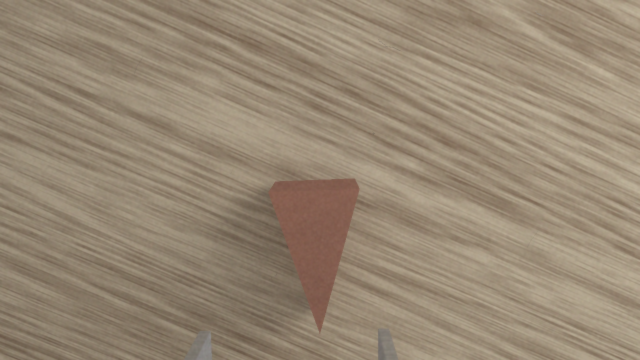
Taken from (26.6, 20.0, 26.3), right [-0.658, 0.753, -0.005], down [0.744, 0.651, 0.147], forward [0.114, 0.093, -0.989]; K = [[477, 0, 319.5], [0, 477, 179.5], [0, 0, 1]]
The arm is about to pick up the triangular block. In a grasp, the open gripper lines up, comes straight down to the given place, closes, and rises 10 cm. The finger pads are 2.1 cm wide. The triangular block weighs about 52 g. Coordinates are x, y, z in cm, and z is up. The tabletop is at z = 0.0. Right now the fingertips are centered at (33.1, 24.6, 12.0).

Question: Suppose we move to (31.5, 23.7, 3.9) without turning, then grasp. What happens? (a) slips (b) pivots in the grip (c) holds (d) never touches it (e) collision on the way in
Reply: d

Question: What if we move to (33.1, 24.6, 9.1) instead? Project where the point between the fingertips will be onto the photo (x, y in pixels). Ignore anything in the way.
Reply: (299, 319)

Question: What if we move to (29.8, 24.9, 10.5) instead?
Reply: (368, 274)
